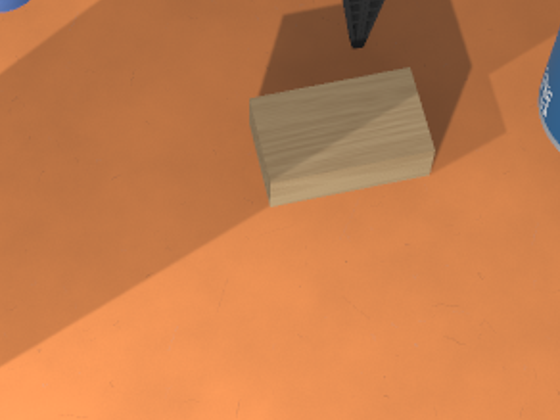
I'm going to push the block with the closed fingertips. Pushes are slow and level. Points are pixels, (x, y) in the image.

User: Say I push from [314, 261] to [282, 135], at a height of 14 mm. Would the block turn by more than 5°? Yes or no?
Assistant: Yes
